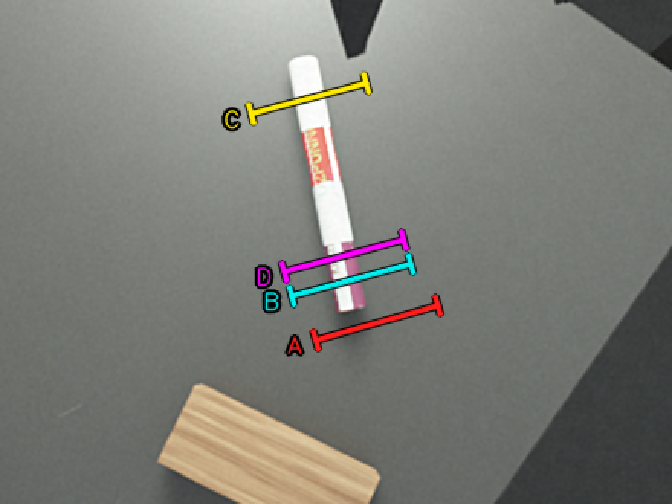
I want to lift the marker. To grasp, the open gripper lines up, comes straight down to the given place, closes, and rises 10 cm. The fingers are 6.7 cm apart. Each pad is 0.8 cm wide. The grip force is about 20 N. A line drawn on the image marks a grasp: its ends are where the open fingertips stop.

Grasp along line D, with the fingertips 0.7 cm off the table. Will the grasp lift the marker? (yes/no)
yes
